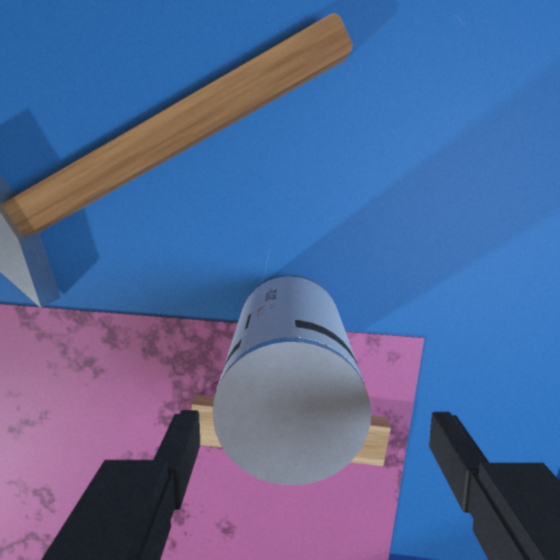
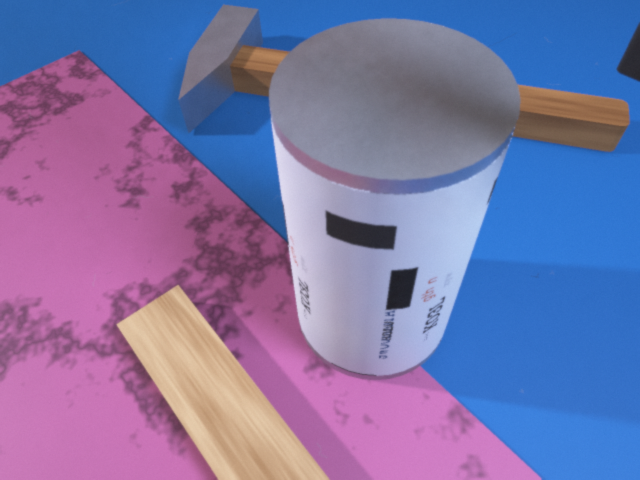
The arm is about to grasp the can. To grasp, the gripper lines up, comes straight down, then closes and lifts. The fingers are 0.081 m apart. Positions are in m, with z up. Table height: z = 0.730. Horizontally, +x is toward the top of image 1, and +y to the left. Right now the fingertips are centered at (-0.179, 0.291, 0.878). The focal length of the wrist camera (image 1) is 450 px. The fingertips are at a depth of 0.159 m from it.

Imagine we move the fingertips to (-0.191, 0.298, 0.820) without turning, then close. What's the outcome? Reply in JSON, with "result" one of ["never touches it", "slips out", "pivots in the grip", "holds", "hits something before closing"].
{"result": "holds"}

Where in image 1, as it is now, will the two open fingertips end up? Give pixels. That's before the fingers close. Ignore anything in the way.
(209, 383) and (376, 384)
